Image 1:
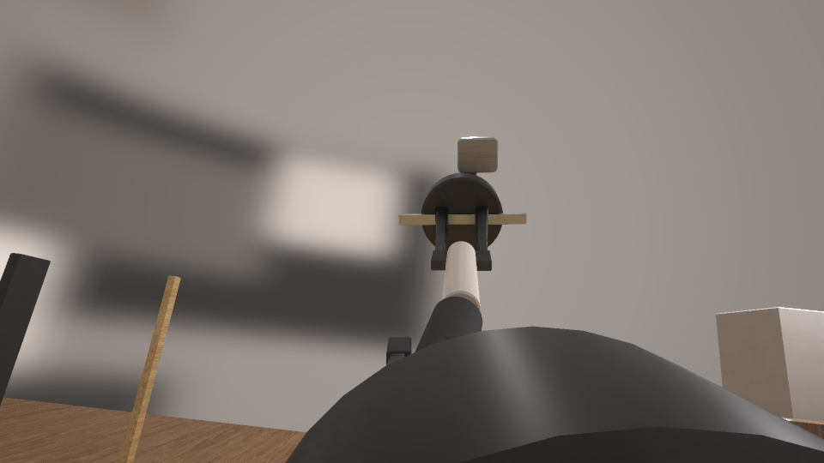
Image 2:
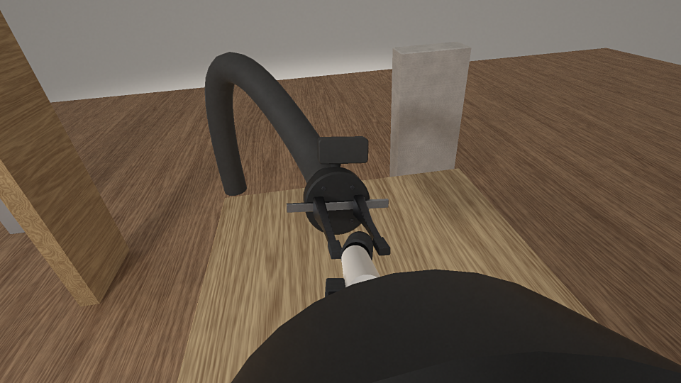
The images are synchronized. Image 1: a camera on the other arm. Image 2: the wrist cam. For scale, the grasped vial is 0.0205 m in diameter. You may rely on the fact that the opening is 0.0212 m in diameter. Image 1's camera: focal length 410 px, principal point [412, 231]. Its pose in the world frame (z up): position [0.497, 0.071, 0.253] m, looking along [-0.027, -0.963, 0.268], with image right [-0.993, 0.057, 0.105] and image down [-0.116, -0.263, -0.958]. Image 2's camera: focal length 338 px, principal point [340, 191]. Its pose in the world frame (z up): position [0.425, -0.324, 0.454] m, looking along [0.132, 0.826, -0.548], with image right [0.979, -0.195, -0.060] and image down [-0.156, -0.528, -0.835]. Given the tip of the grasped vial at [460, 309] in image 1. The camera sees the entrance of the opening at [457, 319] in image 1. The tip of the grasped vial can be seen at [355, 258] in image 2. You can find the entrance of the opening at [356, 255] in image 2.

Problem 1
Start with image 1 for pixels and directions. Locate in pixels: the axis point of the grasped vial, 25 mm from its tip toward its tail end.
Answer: [460, 289]
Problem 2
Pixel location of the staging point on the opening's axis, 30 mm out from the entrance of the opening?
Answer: [464, 294]
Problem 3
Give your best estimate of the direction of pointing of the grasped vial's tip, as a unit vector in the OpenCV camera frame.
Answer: [-0.12, 0.28, -0.95]
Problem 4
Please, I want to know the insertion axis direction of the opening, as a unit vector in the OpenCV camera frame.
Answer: [-0.25, 0.27, -0.93]
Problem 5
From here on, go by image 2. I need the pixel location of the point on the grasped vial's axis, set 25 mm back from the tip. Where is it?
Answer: [357, 266]
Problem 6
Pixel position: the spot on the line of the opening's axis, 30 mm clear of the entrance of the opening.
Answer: [353, 264]
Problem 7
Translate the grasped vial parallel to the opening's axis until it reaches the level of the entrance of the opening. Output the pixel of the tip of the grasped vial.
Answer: [356, 255]
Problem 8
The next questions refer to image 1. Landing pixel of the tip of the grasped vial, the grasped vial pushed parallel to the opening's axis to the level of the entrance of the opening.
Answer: [457, 319]
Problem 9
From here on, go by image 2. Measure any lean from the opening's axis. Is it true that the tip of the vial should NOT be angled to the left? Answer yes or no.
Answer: yes
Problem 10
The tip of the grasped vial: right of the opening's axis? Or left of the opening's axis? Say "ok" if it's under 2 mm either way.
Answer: ok
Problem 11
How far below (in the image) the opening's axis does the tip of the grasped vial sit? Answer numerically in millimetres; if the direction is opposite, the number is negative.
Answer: 0.1
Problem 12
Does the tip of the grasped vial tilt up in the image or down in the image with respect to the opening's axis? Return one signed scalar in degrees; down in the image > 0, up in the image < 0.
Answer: 0
